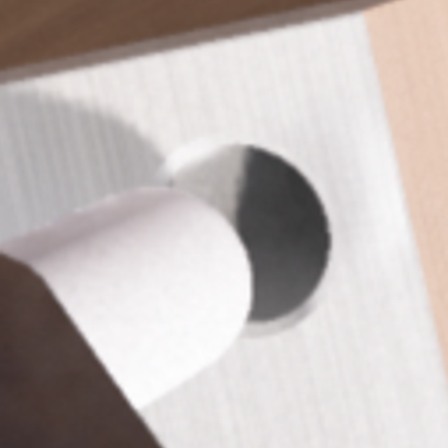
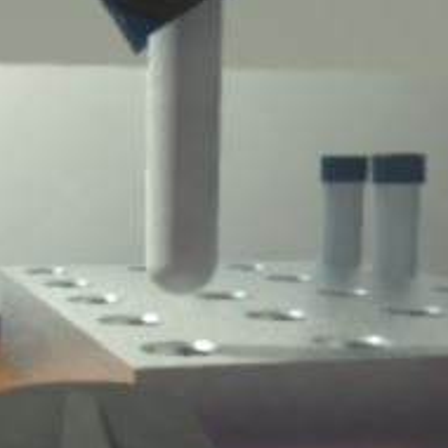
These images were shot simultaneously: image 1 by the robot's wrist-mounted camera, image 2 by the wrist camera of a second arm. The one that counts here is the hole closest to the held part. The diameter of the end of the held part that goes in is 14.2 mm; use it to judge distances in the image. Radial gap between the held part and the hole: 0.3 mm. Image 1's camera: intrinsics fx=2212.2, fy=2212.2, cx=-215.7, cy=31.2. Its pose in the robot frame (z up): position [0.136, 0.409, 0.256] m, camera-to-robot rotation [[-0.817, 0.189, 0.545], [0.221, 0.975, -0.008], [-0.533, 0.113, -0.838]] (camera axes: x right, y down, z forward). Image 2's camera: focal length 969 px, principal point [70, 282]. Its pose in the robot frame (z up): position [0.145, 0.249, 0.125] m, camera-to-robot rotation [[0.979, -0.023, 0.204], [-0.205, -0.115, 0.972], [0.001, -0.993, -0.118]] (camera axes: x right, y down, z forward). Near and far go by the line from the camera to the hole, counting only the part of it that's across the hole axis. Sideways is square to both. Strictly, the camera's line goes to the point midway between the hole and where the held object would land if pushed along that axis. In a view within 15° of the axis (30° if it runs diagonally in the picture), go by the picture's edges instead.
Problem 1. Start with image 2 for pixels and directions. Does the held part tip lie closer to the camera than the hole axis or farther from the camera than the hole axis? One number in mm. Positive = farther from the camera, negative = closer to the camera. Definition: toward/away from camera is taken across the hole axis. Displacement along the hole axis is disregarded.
0.0

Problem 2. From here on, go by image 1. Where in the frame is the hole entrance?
[237, 236]

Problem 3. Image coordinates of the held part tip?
[189, 263]

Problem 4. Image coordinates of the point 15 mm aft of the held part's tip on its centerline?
[108, 306]

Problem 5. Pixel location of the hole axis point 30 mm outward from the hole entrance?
[80, 318]

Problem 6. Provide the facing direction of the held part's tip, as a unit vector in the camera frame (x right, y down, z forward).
[0.53, -0.11, 0.84]

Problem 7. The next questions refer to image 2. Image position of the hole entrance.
[181, 348]

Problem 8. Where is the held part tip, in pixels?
[181, 295]

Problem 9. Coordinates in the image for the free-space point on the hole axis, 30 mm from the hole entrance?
[183, 198]

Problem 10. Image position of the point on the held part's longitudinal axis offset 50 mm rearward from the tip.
[185, 38]

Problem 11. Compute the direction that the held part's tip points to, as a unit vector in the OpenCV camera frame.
[0.00, 0.99, 0.12]

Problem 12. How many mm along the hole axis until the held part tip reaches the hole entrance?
10.7 mm

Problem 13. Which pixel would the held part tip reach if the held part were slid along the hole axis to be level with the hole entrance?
[180, 348]

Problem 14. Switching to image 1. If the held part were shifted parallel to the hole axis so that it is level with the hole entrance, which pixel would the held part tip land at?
[239, 236]

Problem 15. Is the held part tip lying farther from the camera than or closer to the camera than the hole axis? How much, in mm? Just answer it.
Closer, 0.1 mm
